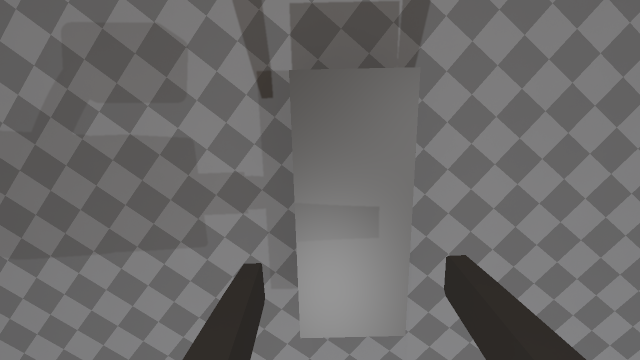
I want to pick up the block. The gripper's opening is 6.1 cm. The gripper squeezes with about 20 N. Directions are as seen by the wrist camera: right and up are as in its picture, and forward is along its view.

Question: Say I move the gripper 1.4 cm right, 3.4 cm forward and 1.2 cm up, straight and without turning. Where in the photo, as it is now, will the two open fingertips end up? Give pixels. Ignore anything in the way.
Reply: (309, 228) and (448, 223)

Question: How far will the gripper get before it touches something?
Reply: All the way
